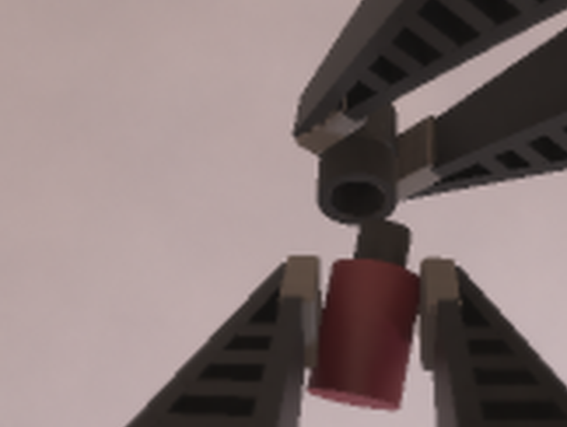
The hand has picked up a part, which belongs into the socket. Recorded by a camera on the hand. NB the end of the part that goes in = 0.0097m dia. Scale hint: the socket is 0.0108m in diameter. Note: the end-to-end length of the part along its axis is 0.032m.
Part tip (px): (386, 228)
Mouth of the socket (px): (356, 200)
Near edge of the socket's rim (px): (356, 182)
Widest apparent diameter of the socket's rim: 54 px
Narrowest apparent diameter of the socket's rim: 35 px
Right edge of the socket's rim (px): (384, 201)
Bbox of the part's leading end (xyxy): [361, 218, 410, 237]
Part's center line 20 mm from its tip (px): (365, 333)
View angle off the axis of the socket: 49 deg
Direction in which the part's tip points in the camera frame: [0.19, -0.95, 0.23]
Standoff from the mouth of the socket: 12.3 mm
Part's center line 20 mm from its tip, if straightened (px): (385, 320)
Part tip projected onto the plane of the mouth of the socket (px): (386, 178)
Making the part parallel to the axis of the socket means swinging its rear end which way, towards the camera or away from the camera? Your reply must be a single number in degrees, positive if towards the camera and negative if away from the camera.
19
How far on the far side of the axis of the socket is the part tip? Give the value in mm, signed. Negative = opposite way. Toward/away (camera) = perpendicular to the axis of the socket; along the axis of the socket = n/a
-6.7
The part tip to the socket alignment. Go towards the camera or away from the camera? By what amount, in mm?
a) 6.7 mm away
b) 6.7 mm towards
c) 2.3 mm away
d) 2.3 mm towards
a
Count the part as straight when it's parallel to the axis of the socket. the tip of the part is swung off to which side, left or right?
right
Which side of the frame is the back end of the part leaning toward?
Left
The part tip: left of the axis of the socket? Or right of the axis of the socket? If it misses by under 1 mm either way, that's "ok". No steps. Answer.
Right
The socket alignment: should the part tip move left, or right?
Left
